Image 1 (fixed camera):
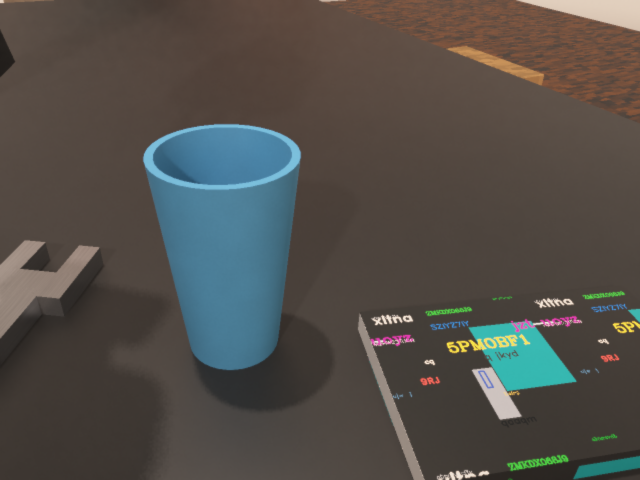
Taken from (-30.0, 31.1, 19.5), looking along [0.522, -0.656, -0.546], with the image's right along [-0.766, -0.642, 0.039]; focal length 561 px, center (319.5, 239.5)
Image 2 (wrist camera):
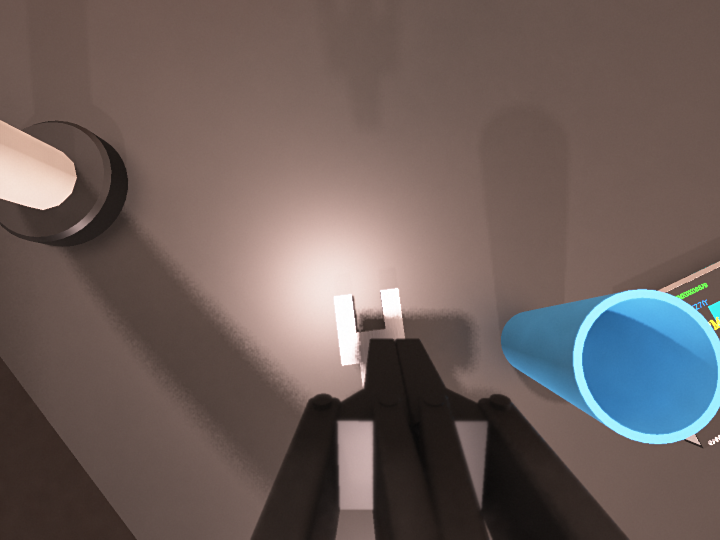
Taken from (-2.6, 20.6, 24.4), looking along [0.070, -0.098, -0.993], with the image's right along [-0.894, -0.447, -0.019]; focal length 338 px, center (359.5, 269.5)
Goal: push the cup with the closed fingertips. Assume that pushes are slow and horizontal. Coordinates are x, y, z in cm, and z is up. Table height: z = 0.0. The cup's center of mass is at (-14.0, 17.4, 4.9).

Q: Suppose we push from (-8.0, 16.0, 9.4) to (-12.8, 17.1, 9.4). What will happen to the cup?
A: It starts to tip over.

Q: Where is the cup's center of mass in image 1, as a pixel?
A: (229, 257)
